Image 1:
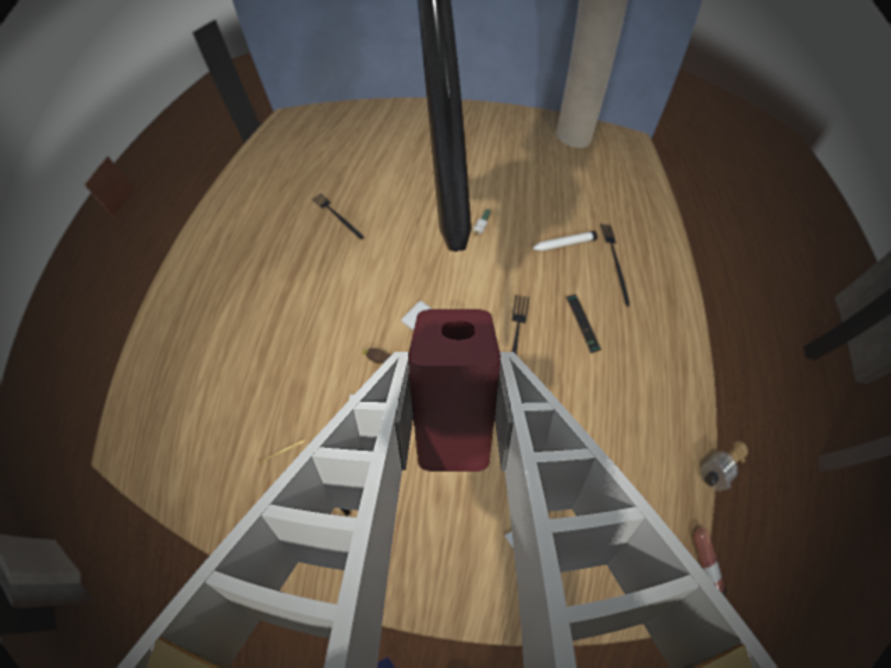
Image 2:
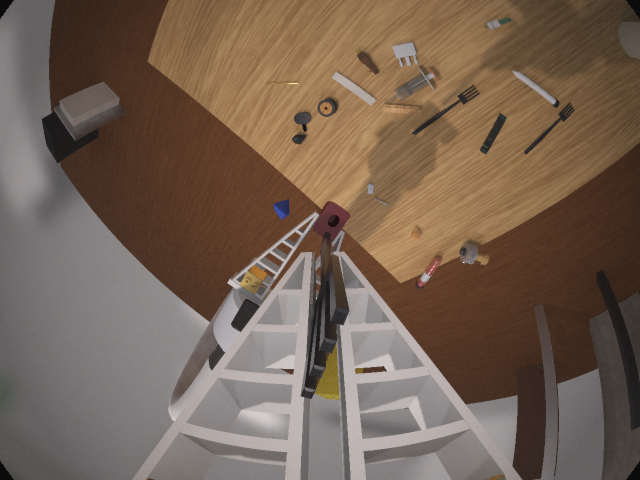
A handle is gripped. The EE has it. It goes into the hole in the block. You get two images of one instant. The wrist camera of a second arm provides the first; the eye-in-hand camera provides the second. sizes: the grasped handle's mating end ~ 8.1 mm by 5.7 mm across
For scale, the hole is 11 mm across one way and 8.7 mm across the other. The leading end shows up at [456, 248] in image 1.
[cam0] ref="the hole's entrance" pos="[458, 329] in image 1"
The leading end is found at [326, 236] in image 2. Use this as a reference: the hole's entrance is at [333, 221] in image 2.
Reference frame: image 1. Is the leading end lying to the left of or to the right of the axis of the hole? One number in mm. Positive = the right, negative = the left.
-0.4

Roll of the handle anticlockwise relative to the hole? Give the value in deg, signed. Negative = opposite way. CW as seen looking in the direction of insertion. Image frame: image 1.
+17

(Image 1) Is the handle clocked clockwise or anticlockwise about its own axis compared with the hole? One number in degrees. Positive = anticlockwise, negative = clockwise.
+17

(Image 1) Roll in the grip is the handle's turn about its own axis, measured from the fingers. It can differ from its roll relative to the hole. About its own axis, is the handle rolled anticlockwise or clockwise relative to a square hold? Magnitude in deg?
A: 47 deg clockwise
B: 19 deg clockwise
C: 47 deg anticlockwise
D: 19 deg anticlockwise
B

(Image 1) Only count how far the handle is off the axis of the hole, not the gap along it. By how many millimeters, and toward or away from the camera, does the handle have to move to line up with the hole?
11.7 mm away from the camera.

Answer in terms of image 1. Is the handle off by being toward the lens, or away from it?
Toward the lens, 11.7 mm.

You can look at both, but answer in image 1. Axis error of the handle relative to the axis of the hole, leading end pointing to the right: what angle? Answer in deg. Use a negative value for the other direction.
+4

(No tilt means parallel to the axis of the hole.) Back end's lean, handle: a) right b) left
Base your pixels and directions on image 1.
b
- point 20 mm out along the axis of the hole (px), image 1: [458, 254]
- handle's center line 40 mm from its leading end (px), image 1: [439, 50]
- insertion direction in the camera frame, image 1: [0.01, 0.88, 0.48]
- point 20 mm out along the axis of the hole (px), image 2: [335, 223]
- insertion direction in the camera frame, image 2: [-0.03, -0.18, 0.98]
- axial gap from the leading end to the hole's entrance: 24.3 mm
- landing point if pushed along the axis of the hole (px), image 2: [325, 231]
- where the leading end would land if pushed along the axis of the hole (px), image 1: [456, 353]
